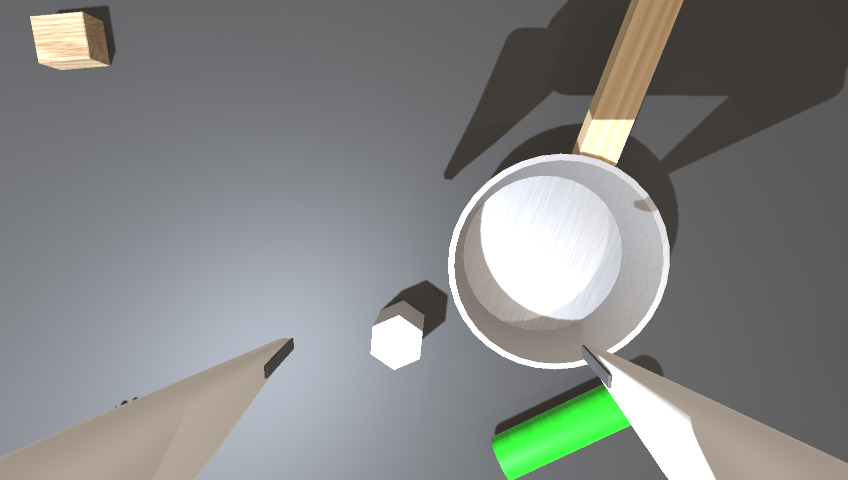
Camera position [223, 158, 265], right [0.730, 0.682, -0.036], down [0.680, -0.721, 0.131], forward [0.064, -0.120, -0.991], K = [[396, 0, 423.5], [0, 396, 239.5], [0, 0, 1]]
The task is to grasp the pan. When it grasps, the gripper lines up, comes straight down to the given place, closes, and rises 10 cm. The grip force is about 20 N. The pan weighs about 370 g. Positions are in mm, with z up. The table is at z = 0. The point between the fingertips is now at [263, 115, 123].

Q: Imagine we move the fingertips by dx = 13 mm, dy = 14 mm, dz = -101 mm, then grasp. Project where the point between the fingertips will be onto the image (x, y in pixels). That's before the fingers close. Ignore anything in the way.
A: [467, 281]

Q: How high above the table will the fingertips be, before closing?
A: 22 mm

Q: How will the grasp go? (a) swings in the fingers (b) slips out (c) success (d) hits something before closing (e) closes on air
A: a

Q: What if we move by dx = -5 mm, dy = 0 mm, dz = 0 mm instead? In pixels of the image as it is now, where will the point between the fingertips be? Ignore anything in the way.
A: [426, 338]

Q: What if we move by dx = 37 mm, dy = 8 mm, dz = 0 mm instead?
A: [522, 396]
